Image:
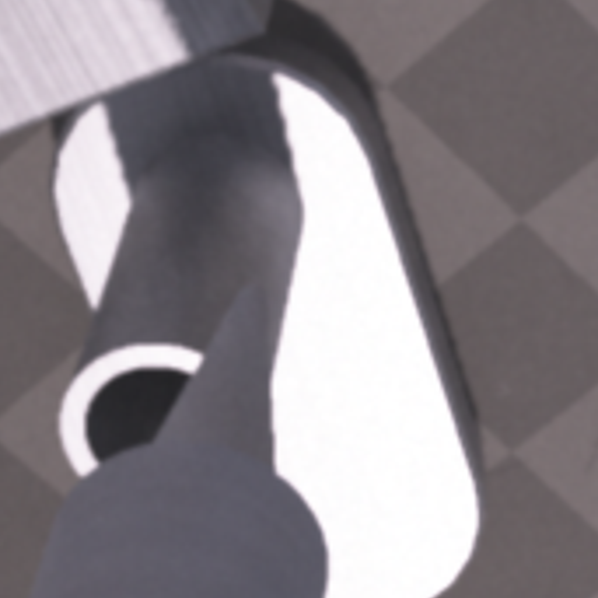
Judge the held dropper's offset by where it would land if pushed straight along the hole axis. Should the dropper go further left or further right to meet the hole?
left
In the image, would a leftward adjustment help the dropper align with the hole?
Yes
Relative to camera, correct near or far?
Far
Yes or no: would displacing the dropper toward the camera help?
No
